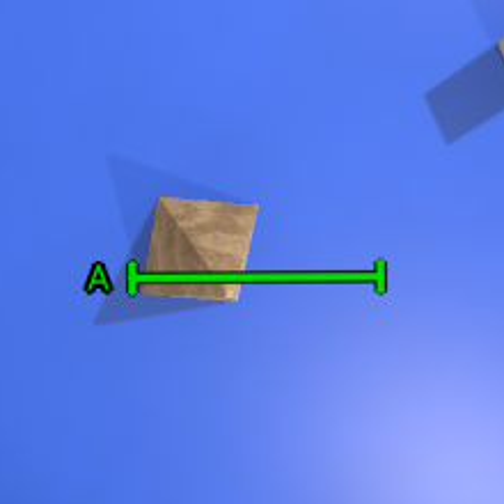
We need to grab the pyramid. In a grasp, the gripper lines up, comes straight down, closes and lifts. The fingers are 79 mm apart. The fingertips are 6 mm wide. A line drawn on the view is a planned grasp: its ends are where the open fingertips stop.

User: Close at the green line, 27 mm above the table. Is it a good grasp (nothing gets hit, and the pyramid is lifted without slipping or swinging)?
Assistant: Yes
